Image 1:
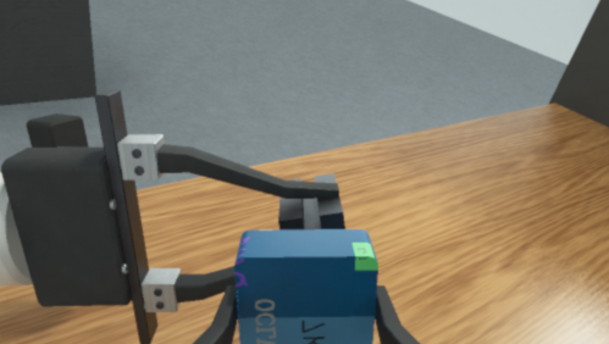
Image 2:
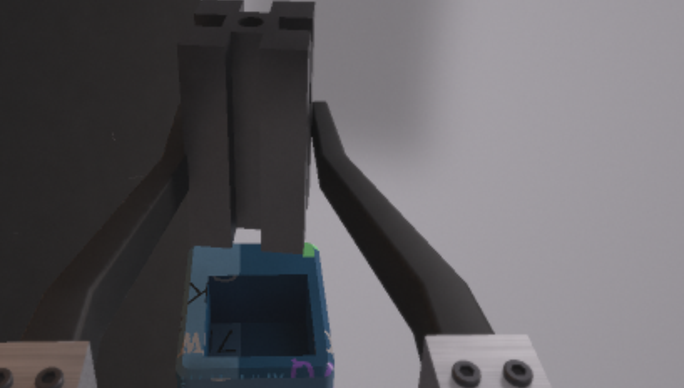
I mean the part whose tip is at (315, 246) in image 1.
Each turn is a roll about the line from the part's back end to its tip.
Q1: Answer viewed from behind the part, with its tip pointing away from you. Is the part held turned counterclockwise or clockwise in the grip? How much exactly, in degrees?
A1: 8° clockwise

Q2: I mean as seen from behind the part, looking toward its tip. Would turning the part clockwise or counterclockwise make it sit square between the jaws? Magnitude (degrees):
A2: 8° counterclockwise
